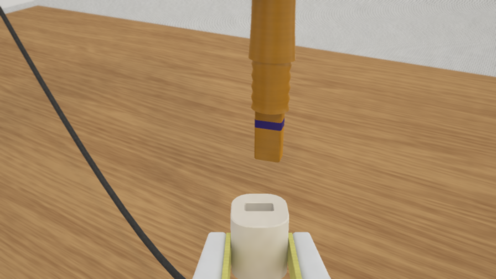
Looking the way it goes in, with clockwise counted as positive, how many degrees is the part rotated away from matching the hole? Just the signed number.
+17
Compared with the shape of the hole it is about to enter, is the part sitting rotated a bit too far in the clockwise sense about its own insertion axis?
Yes
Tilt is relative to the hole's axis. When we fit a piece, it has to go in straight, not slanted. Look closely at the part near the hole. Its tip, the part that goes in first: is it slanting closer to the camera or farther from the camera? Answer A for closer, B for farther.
B
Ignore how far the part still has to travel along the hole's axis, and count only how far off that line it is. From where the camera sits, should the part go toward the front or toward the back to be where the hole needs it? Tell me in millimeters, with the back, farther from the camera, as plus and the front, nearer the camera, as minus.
-13.7 mm
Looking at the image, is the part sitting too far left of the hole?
No
